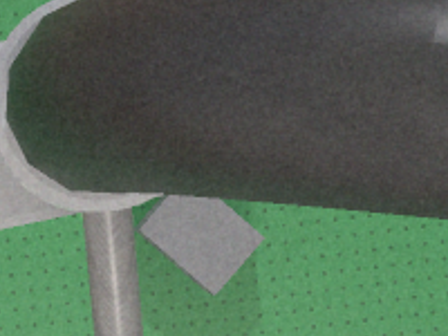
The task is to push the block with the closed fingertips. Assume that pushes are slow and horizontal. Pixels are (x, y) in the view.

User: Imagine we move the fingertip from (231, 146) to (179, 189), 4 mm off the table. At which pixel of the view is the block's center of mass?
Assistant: (197, 233)

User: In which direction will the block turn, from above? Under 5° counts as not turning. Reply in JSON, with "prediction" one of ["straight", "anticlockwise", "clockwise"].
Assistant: {"prediction": "anticlockwise"}
